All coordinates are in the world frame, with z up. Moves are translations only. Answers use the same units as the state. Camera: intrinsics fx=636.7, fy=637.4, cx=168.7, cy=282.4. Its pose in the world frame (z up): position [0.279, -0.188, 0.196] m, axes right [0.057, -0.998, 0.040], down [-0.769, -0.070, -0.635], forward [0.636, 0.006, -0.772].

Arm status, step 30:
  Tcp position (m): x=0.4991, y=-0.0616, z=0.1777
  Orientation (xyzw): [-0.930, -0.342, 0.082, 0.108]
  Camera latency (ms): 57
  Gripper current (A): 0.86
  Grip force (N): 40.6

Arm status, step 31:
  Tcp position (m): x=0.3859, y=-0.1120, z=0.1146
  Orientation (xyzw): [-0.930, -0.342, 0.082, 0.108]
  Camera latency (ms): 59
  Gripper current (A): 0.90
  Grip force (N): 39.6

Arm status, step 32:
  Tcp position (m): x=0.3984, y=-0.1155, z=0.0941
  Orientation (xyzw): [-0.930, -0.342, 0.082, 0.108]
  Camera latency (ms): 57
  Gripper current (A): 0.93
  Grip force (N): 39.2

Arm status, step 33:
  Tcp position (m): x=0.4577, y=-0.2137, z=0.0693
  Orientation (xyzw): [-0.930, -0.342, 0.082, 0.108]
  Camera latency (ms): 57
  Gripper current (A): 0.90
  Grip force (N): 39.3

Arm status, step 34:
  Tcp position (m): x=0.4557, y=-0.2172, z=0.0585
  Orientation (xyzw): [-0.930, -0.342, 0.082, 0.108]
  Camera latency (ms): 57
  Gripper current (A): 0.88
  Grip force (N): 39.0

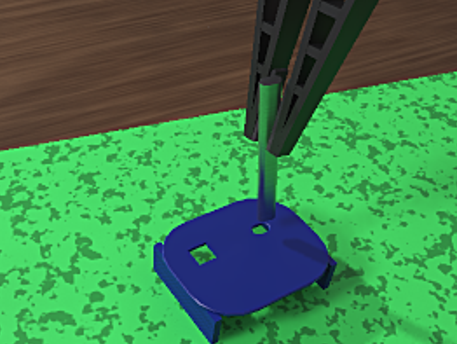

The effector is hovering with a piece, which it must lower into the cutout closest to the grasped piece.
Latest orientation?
[-0.930, -0.342, 0.082, 0.108]
